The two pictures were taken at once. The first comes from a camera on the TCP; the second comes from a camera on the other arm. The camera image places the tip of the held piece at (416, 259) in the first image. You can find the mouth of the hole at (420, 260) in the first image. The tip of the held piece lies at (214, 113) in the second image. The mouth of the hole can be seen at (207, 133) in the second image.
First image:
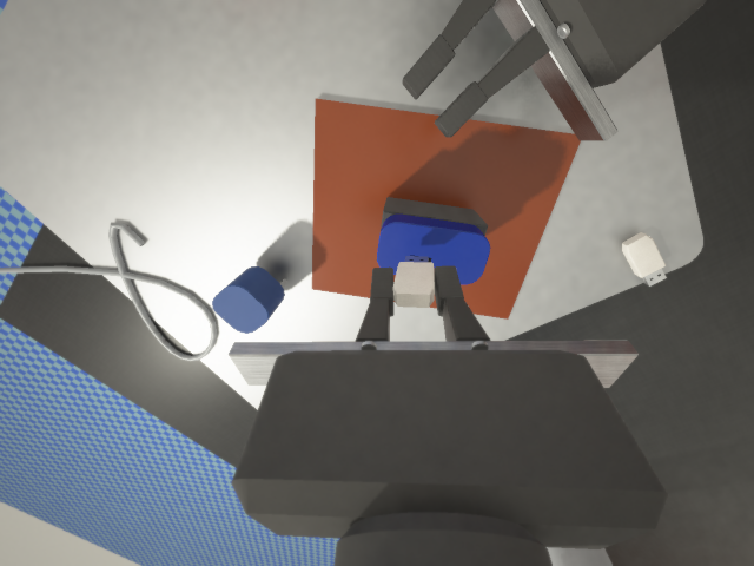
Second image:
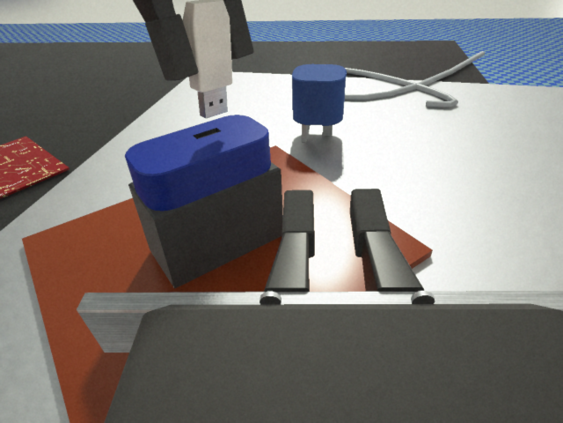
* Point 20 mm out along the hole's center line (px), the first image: (422, 275)
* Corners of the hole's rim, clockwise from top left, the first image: (410, 254), (431, 258), (430, 265), (408, 262)
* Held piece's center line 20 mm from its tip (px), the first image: (415, 275)
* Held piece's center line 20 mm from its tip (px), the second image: (210, 66)
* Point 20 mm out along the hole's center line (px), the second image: (199, 89)
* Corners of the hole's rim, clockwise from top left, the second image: (192, 135), (216, 127), (221, 131), (197, 139)
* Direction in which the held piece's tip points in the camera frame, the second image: [-0.02, 0.81, 0.58]
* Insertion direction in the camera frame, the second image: [0.04, 0.79, 0.61]
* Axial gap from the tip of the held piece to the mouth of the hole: 10 mm
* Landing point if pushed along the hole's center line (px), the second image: (217, 134)
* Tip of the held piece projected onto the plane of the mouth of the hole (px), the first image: (416, 253)
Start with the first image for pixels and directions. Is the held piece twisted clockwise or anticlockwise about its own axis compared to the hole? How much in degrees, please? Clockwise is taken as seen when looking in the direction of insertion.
Anticlockwise, 10°
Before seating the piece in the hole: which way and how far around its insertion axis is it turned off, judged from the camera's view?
counterclockwise 10°
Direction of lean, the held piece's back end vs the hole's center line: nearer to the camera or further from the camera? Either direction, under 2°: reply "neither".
neither
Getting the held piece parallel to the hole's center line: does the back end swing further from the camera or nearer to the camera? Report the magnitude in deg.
Further, 1°
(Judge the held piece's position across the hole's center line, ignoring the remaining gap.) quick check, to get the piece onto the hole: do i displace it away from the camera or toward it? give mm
away from the camera, 5 mm
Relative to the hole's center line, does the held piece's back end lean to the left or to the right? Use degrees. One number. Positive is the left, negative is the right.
4
